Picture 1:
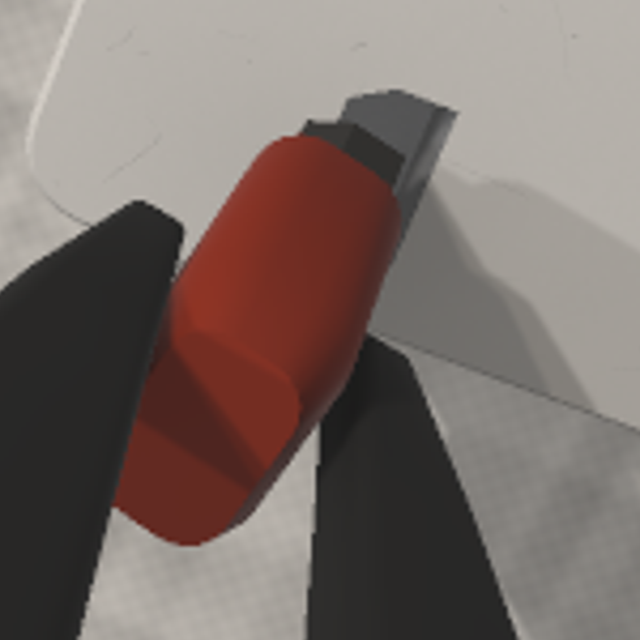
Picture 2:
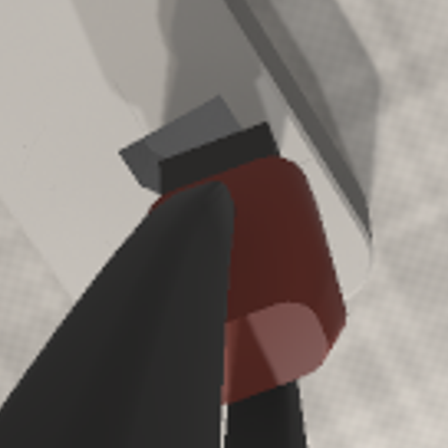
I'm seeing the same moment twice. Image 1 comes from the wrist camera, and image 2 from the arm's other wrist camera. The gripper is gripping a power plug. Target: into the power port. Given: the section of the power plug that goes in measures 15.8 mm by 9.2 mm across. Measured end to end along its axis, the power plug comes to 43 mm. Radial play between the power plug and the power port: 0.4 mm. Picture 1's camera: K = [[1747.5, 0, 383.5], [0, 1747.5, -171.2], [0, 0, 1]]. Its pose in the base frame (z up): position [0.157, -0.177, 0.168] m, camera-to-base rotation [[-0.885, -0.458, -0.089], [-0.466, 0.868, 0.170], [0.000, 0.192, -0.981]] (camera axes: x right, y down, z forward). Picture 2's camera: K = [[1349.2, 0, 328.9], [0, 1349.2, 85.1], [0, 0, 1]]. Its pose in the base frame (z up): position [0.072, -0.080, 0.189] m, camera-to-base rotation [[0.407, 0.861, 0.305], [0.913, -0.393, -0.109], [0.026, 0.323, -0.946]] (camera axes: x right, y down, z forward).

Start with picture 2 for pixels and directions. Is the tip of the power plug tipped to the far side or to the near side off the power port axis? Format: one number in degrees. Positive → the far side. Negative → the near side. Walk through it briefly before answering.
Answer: If it were straight, the power plug would be seen about 23° from end-on
It's seen about 28° from end-on
Its tail end leans 28 - 23 = 5° to the far side, so its tip points to the near side
Answer: -5
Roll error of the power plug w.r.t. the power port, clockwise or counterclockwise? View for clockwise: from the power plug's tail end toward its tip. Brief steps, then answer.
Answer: Across its tip, its midline runs from (171, 187) to (278, 148)
Matched to the power port, that would run from (175, 195) to (273, 139)
So it's rolled about 11° clockwise
Answer: clockwise
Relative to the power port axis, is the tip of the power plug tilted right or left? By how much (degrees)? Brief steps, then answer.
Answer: Tip at (224, 167)
30 mm back along its center line: (243, 287)
If it were straight, that would be at (212, 265)
The difference has a component of 34.1 px right
At about 8.55 px/mm, that's 34.1 / 8.55 = 4.0 mm
Its tail end leans asin(4.0 / 30) = 8° that way, so its tip points left
Answer: left, 8°
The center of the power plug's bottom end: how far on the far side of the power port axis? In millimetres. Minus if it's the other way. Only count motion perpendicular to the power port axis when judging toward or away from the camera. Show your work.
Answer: Picture 2: tip at (224, 167), power port at (187, 152)
Picture 1: tip at (318, 193), power port at (374, 171)
Let g be the gap along the axis, d the offset away from picture 2's camera, and s the offset to the right in picture 2
s ≈ 5.4 mm
In picture 2 it looks 1.1 mm out along the axis: 0.38 g + 0.93 d - 0.04 s = 1.1
In picture 1 it looks 2.1 mm out along the axis: 0.38 g - 0.81 d + 0.45 s = 2.1
Solving: g = 1.1 mm, d = 0.9 mm
Answer: +0.9
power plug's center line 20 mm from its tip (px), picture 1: (271, 289)
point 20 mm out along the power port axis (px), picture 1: (373, 266)
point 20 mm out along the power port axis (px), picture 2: (175, 212)
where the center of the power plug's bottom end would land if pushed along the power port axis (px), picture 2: (225, 164)
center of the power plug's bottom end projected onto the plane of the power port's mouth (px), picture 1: (318, 188)
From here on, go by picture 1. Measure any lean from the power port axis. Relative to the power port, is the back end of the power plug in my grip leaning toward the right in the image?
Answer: No
